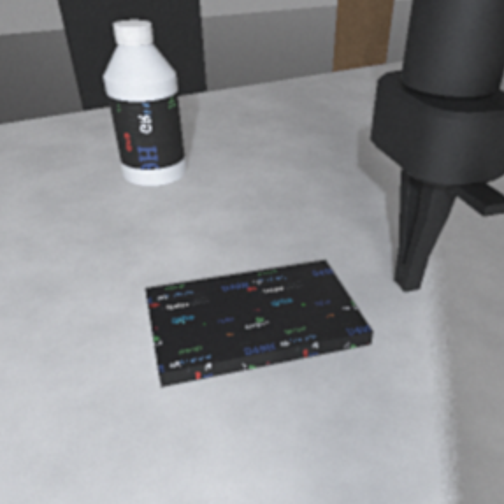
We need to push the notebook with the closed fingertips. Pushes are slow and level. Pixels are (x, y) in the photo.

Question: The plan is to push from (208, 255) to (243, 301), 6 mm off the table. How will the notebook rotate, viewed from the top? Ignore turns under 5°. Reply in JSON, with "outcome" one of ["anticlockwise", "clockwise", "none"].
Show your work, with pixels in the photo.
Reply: In the photo, it goes mostly down.
The center of mass is at (254, 315).
The push's line passes through the center of mass.
Pushing down, through the center of mass, slides it with almost no turn.
Answer: {"outcome": "none"}
